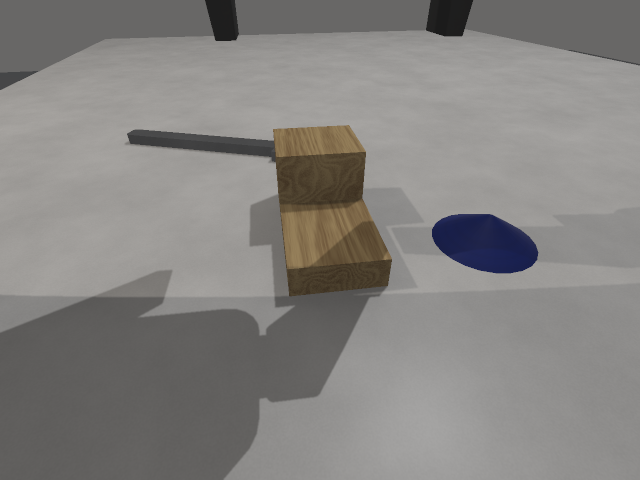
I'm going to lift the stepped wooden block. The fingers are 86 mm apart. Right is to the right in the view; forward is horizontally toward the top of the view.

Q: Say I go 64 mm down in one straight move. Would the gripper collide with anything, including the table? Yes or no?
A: No
